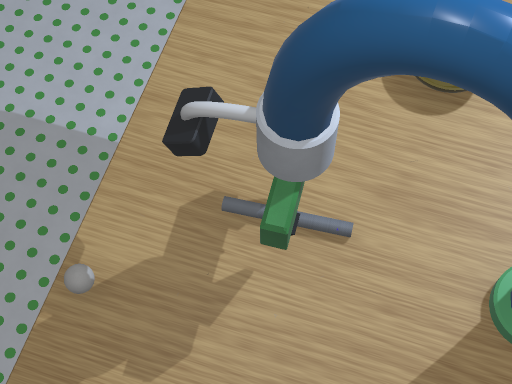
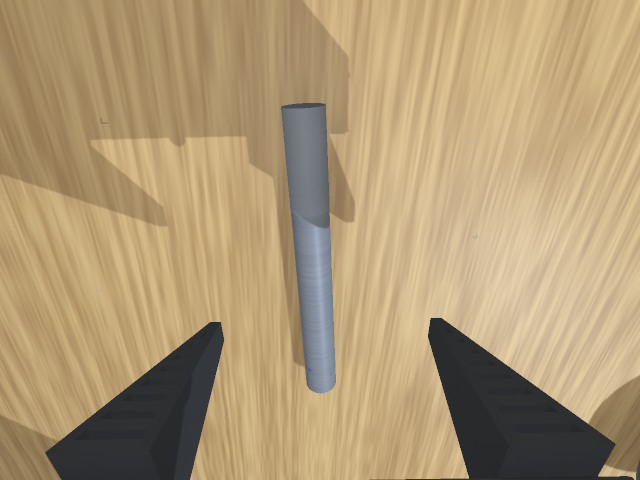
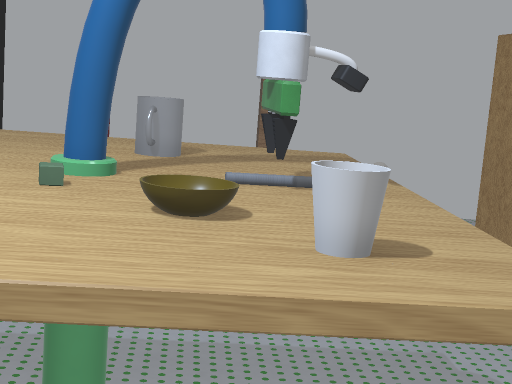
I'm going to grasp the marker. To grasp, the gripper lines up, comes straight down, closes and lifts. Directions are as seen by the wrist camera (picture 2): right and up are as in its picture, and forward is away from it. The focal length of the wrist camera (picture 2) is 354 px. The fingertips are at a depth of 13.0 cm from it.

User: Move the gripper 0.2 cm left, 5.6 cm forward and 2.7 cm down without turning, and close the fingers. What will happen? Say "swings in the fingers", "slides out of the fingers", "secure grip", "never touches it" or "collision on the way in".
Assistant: secure grip

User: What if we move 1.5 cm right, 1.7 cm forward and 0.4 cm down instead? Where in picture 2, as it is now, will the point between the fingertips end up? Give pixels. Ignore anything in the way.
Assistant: (359, 329)

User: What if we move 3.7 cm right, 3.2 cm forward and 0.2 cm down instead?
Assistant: (404, 315)
